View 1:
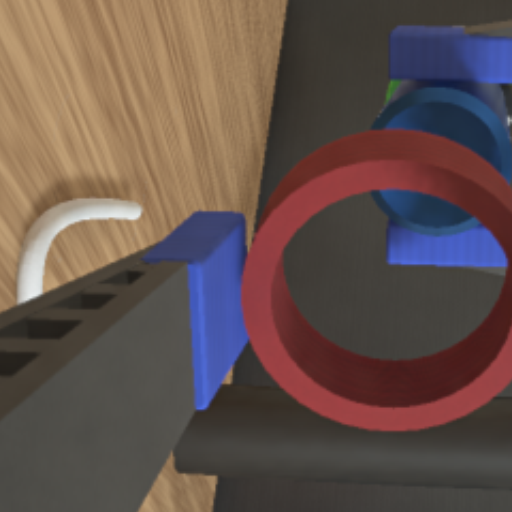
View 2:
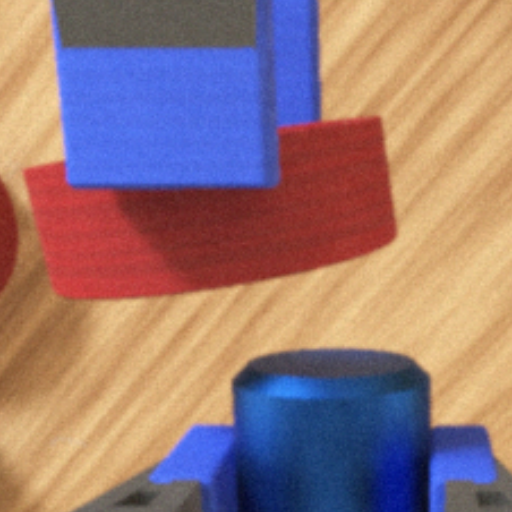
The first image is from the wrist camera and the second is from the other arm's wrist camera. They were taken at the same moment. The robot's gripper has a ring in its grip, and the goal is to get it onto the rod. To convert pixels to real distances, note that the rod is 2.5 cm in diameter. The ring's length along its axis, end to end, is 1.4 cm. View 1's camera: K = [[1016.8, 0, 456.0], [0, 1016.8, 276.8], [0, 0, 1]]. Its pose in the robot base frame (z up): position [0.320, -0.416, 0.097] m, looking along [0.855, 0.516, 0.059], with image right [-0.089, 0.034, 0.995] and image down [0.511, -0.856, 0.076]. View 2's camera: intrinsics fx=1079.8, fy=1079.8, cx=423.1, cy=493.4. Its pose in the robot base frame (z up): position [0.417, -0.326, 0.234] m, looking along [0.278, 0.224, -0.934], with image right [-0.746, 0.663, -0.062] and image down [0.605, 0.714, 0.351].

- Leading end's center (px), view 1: (395, 262)
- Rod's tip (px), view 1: (437, 165)
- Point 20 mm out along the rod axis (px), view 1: (431, 192)
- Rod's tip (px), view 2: (331, 361)
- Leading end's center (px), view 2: (229, 260)
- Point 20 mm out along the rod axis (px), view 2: (327, 195)
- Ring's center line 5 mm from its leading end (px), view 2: (221, 220)
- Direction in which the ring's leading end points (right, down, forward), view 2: [0.13, 0.92, 0.36]
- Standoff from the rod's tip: 12 mm
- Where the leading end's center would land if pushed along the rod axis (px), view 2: (233, 353)
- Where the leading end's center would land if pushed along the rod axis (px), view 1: (401, 242)

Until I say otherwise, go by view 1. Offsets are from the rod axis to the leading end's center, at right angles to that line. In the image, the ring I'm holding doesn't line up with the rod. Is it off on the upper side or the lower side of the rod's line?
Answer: lower

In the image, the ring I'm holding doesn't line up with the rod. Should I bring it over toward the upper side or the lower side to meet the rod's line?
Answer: upper

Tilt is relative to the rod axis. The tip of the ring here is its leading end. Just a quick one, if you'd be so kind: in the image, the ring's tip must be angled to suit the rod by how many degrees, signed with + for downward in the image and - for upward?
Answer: +8°
